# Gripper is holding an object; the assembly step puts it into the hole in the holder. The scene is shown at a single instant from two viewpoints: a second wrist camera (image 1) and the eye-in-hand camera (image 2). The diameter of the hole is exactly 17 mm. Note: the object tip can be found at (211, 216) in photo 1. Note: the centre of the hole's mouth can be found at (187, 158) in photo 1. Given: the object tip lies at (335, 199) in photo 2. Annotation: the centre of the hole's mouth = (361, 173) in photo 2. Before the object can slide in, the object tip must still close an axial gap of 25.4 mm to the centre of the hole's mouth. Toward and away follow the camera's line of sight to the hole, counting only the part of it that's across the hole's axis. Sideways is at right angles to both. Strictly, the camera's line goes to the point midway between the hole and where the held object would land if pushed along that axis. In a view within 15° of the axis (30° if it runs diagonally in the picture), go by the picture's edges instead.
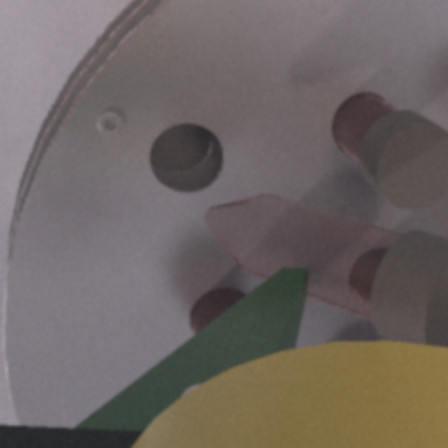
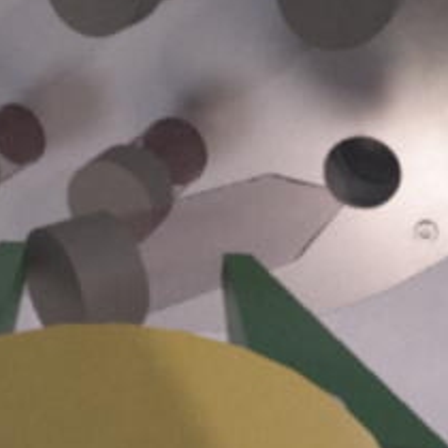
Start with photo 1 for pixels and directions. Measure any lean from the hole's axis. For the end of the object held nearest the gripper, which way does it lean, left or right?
right
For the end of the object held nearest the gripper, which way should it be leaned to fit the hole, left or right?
left
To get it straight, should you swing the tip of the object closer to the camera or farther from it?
farther
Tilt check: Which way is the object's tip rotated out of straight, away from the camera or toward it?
The tip is rotated 11° toward the camera.
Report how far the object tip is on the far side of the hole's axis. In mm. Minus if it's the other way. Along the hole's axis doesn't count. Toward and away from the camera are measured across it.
4
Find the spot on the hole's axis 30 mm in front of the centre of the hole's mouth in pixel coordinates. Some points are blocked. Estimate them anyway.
(213, 205)
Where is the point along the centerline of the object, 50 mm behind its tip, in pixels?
(407, 284)
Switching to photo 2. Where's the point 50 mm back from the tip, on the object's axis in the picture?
(110, 272)
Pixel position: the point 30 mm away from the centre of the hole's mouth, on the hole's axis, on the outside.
(327, 230)
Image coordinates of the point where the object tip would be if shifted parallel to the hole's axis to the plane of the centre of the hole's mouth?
(364, 154)
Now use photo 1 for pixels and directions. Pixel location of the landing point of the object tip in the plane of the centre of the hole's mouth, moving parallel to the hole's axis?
(190, 176)
